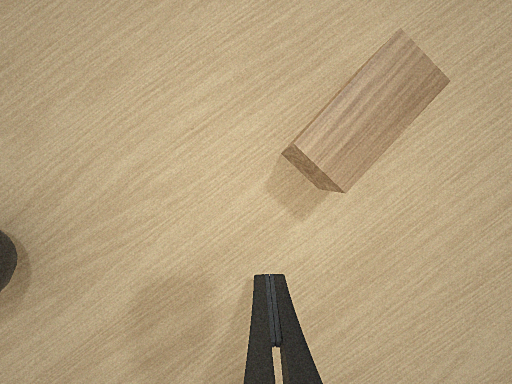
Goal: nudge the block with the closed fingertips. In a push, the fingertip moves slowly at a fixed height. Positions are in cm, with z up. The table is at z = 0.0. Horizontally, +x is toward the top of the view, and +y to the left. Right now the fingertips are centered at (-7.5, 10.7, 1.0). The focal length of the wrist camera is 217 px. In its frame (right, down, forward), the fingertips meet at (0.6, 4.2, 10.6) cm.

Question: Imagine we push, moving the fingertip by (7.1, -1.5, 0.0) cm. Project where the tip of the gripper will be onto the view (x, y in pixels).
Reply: (301, 129)

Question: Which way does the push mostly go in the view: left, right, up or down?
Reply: up

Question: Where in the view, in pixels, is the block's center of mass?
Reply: (352, 122)

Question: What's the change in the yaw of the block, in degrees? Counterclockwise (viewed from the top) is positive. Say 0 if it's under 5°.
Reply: -20
